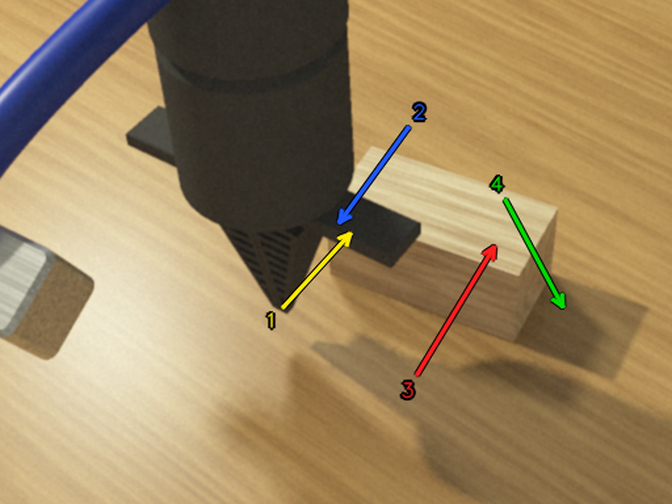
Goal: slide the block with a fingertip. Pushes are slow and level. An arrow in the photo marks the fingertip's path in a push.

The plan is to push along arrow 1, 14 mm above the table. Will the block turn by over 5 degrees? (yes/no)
yes
